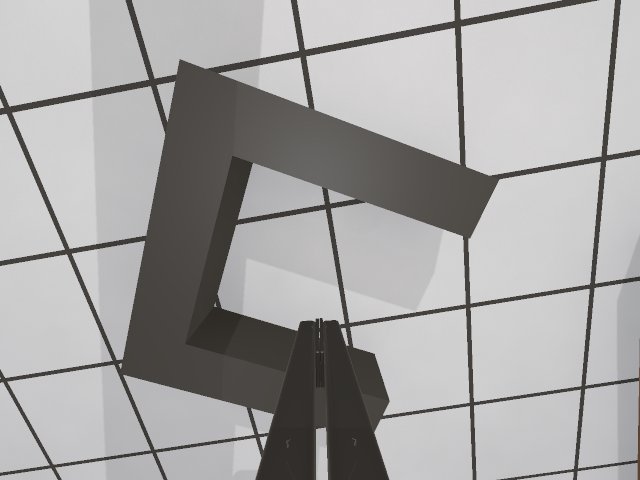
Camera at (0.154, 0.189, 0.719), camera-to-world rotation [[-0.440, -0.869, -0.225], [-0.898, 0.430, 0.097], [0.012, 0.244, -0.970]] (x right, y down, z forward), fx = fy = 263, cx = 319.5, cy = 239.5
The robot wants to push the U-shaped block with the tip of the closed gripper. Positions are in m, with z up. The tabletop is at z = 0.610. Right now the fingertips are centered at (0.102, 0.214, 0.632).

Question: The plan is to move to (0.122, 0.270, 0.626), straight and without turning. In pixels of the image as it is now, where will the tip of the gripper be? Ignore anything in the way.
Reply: (172, 339)

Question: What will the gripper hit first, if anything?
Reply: The U-shaped block

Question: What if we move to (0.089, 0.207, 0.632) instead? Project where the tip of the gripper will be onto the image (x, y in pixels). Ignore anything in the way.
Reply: (350, 351)

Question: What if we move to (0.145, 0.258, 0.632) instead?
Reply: (152, 286)

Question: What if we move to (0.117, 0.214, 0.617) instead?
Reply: (302, 283)

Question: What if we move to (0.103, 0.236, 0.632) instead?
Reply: (266, 354)

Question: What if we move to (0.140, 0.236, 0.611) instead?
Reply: (232, 253)
